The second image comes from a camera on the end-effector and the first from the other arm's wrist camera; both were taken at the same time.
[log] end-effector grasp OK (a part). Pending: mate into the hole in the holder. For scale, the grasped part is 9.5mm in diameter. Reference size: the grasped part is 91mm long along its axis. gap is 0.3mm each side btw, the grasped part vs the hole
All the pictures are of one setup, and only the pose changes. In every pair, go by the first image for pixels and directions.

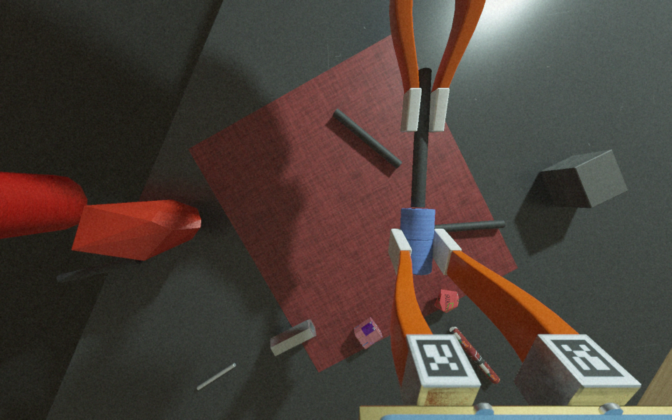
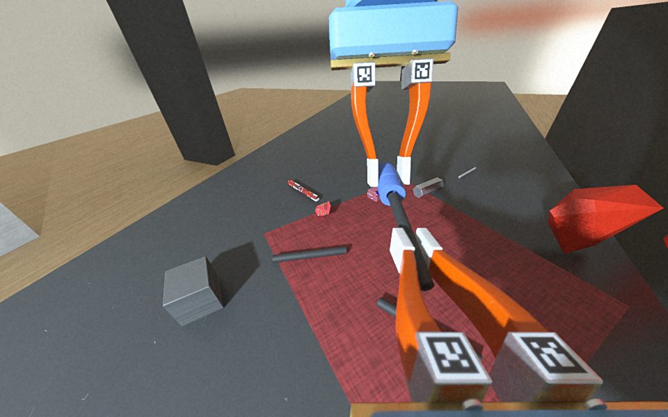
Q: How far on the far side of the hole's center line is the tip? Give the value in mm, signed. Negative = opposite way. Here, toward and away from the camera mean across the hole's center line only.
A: 0
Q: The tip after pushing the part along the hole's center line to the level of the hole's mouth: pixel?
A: (417, 209)
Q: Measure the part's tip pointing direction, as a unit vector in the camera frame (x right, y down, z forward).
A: [-0.03, 1.00, 0.06]

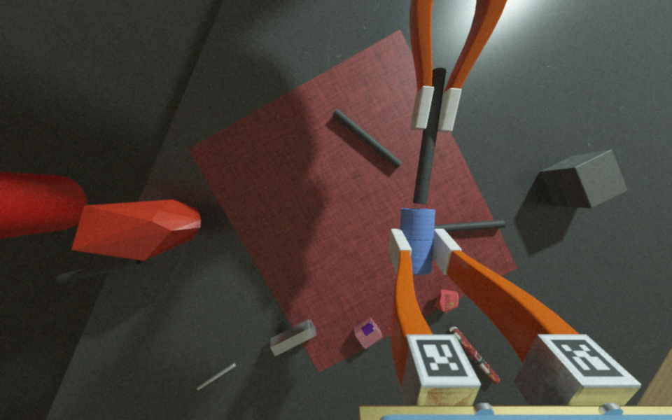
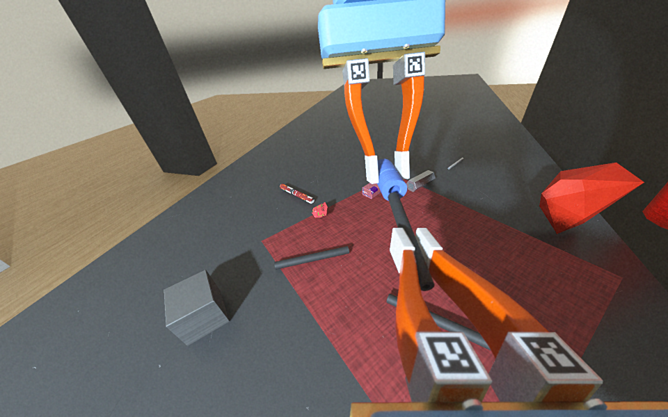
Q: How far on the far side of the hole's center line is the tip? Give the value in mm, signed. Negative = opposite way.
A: +4
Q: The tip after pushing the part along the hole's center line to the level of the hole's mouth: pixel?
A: (419, 209)
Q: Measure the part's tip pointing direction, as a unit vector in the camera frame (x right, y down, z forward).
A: [-0.12, 0.99, 0.06]

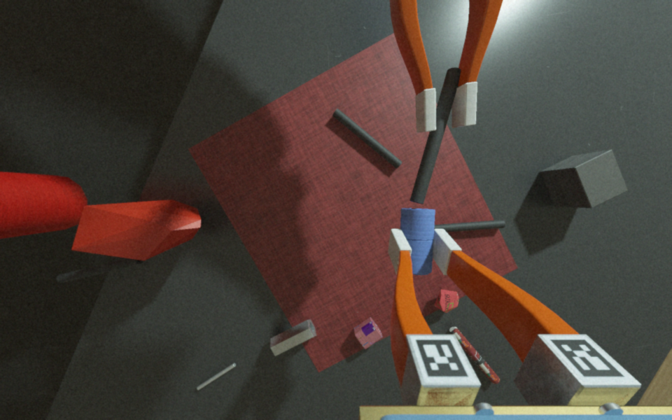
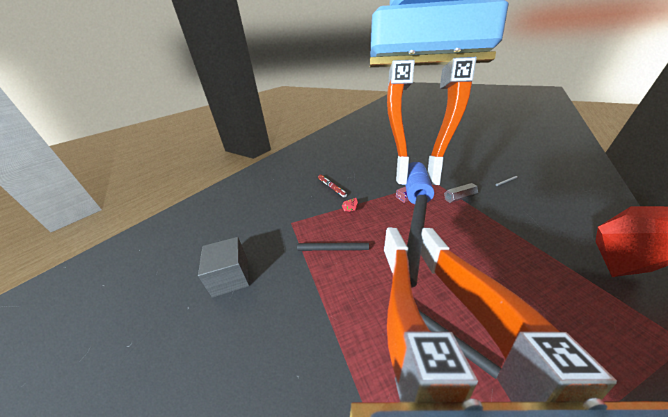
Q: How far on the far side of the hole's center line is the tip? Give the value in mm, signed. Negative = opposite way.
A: +1
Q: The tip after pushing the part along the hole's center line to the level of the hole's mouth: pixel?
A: (416, 209)
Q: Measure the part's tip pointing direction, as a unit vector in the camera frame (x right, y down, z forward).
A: [-0.26, 0.96, 0.07]
